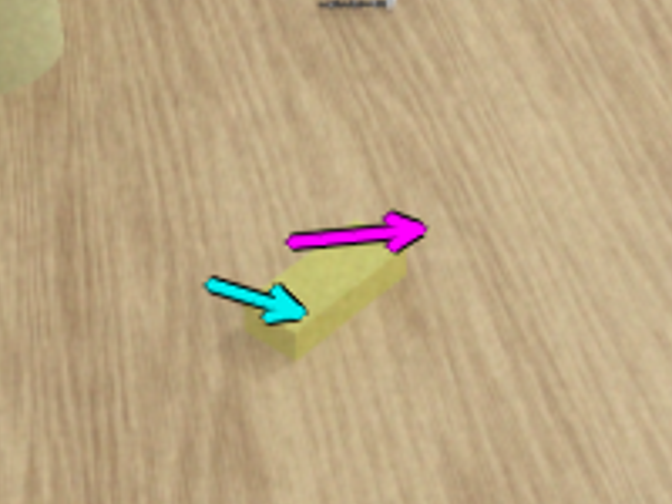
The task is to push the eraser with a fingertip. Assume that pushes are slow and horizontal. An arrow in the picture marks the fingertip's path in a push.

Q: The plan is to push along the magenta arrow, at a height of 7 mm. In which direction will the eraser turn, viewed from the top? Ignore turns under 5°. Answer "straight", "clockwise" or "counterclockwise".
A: clockwise
